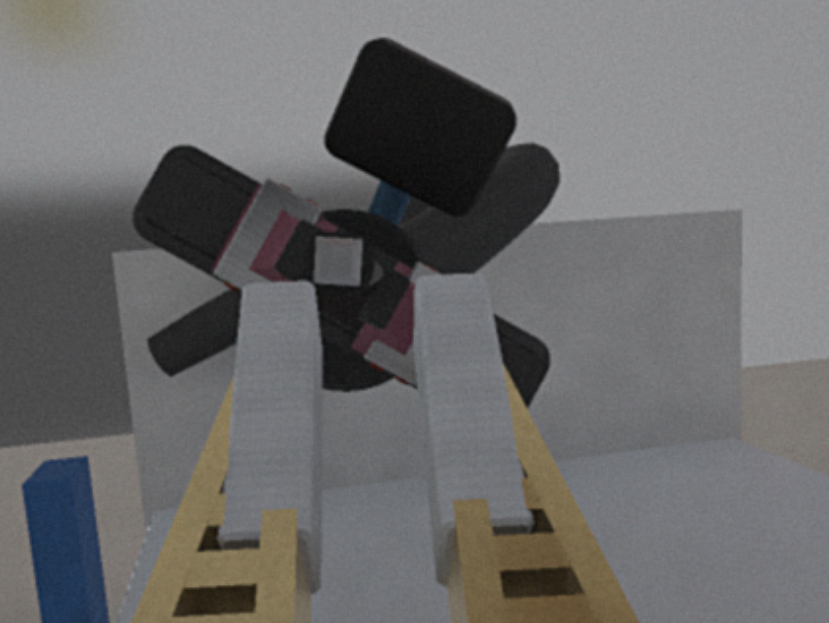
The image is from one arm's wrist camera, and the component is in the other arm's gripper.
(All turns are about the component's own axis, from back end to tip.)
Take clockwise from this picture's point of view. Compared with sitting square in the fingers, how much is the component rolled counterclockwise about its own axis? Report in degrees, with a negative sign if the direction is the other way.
25.2
